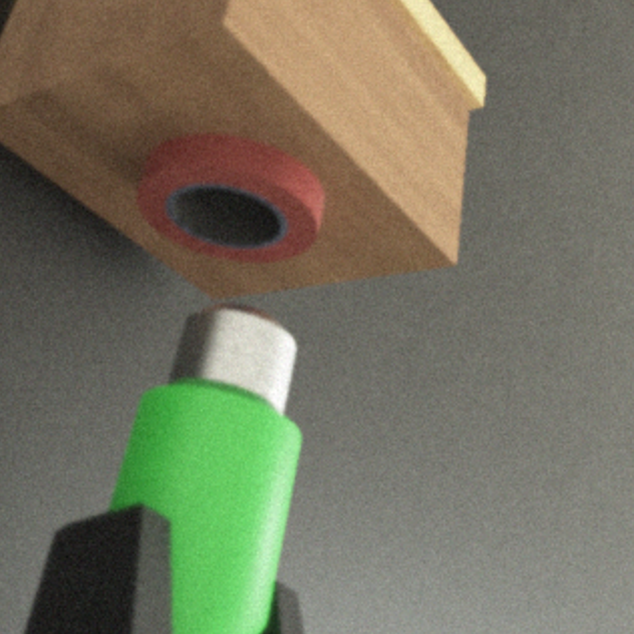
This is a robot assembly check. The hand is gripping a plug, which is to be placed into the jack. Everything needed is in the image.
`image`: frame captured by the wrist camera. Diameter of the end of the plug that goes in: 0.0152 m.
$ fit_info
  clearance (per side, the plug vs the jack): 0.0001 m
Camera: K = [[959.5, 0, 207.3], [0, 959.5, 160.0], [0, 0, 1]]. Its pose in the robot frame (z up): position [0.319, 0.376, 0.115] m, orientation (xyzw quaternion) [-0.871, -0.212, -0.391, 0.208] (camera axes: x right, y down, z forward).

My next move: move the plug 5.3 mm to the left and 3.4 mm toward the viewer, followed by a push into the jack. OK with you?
Yes. It's already straight, so go ahead.
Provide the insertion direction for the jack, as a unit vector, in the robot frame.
[0.00, 1.00, 0.00]
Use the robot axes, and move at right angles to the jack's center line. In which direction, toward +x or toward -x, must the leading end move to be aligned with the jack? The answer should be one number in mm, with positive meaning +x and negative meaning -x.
-6.1
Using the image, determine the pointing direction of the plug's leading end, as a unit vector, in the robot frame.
[0.05, 1.00, 0.00]
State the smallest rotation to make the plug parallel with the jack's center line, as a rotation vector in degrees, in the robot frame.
[0, 0, 3]
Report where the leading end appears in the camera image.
(243, 322)
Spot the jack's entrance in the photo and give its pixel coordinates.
(226, 217)
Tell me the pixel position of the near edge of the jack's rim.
(231, 189)
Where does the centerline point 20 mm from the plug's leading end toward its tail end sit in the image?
(208, 467)
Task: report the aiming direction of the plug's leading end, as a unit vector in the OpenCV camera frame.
[0.24, -0.80, 0.55]
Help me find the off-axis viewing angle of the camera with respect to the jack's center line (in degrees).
61 degrees
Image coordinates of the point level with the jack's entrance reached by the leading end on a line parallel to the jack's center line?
(260, 237)
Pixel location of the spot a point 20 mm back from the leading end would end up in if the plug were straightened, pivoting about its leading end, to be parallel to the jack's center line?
(212, 470)
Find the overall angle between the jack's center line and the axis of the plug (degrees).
3 degrees
